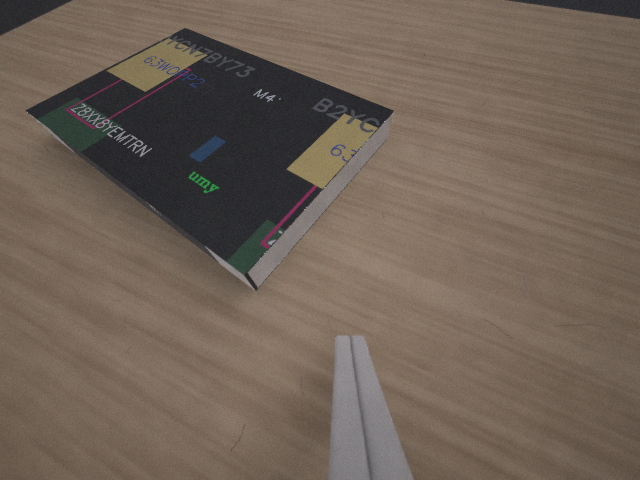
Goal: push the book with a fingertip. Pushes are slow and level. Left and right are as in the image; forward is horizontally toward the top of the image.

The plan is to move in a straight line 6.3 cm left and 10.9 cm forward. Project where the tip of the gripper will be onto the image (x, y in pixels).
(243, 169)

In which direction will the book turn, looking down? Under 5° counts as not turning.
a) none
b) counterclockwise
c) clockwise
a
